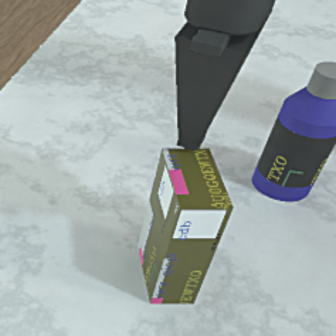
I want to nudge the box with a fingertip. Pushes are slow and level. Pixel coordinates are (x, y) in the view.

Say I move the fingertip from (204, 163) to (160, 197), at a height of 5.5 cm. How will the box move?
It slides, and turns counterclockwise by about 25° (seen from above).
